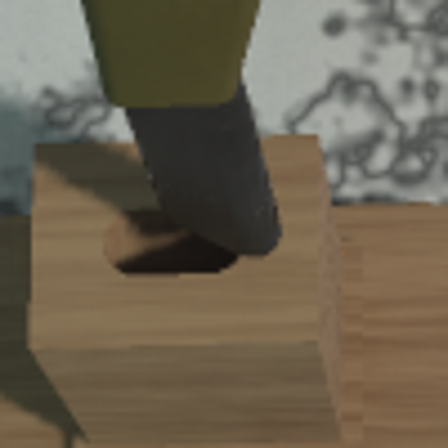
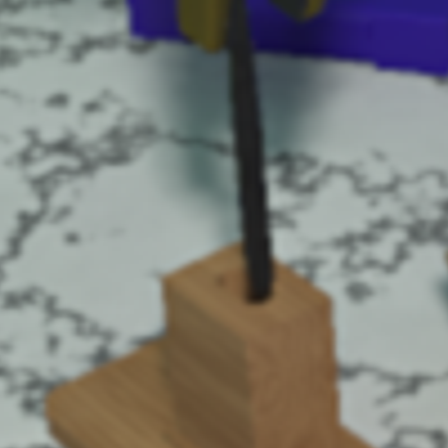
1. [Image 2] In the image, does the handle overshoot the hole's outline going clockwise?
Yes.
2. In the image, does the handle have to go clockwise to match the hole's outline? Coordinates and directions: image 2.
No.
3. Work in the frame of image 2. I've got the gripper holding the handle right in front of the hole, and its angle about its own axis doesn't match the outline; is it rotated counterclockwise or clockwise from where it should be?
It's rotated 28° clockwise from where it should be.
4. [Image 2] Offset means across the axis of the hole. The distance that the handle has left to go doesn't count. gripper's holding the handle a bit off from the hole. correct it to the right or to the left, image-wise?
to the left
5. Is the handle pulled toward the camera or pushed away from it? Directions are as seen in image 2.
pulled
